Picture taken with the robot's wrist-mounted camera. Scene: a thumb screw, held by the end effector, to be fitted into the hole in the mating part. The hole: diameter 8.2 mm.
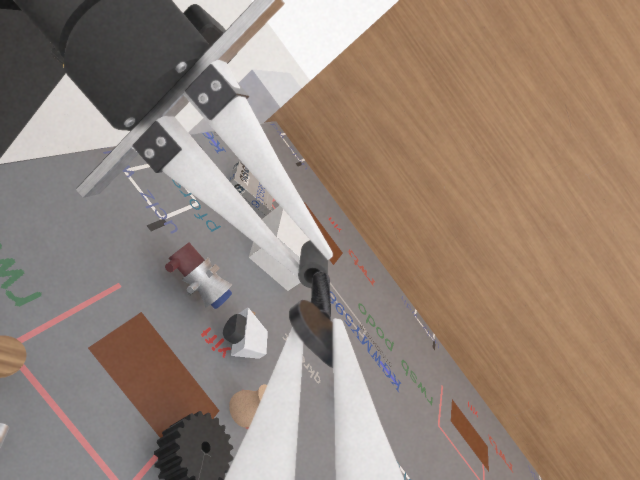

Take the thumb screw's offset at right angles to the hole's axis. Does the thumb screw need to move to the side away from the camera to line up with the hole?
Yes
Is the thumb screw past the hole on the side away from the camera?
No
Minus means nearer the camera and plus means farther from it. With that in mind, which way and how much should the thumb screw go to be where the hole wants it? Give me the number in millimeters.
+2 mm
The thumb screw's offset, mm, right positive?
4 mm
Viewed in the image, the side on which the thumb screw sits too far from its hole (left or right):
Right
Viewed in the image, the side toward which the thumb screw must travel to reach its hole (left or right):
Left
